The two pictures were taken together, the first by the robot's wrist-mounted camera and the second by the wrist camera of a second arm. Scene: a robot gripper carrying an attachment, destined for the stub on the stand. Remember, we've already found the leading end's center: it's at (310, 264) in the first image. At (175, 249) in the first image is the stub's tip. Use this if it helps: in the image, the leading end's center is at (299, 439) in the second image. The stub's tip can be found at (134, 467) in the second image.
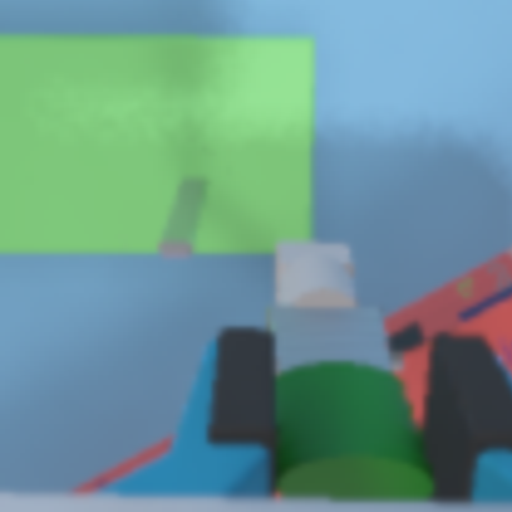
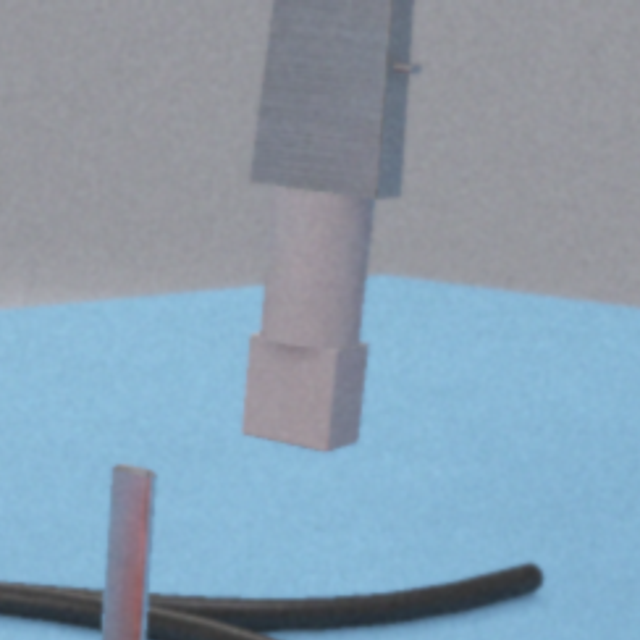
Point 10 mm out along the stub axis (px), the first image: (170, 267)
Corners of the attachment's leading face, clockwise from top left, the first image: (276, 241), (347, 242), (344, 286), (275, 285)
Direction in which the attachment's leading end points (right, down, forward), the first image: [-0.03, -0.50, 0.87]
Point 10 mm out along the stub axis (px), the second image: (140, 376)
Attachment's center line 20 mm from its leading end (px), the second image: (319, 240)
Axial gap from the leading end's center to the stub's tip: 6.4 mm
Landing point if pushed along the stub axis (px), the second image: (293, 500)
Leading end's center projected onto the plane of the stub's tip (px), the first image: (309, 252)
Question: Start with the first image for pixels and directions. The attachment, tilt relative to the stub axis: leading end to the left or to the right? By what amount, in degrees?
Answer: 1.6° left
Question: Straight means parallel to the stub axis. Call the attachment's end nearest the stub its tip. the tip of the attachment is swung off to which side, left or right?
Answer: left
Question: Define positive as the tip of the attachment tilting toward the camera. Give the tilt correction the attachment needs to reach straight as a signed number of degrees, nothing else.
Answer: -1.9
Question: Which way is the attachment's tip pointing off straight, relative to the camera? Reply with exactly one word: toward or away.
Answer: toward
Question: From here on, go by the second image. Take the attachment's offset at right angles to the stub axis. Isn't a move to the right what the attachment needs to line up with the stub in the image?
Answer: No
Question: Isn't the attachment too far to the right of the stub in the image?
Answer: Yes
